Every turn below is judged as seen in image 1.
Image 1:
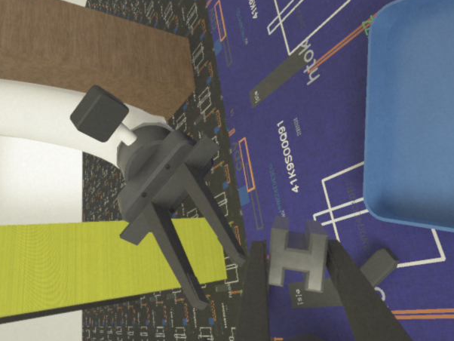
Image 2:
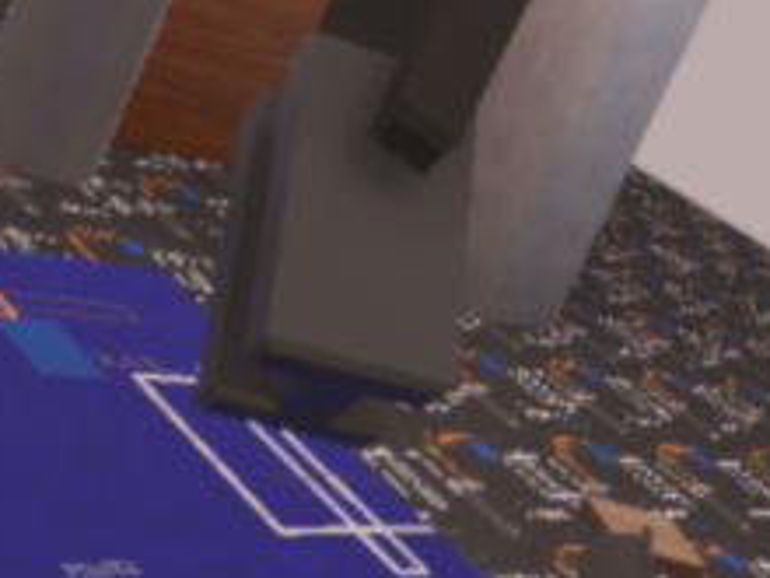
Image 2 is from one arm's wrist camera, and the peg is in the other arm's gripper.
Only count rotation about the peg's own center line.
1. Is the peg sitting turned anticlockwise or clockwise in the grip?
Clockwise

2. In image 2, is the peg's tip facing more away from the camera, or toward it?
Toward
